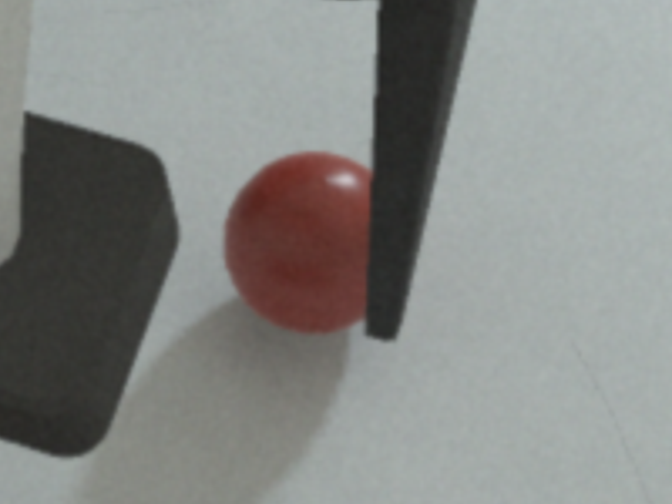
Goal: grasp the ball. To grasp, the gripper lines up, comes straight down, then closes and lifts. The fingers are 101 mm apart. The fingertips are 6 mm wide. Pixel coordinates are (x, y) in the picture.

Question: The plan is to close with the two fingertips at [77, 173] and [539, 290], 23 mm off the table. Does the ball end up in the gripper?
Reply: Yes
